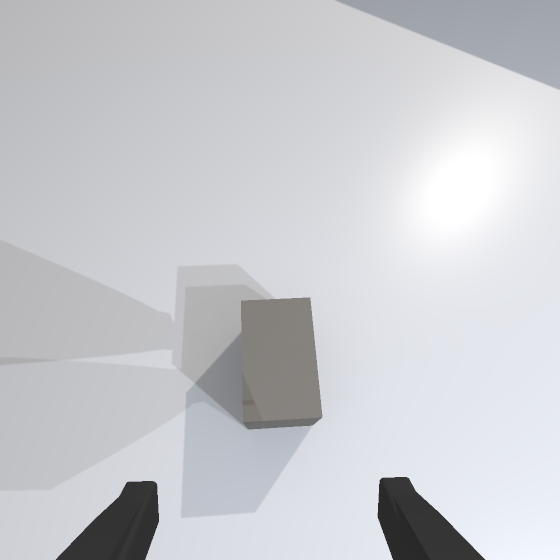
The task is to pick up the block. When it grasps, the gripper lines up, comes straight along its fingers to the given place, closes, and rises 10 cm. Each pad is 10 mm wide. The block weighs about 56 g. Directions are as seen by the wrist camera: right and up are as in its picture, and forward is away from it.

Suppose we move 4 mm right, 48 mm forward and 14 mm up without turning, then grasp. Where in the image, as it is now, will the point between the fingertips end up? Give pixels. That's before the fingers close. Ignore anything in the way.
[282, 392]

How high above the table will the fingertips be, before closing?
45 mm

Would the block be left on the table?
Yes

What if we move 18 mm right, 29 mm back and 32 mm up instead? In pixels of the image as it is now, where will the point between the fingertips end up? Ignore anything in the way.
[361, 416]

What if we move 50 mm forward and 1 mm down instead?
[272, 430]
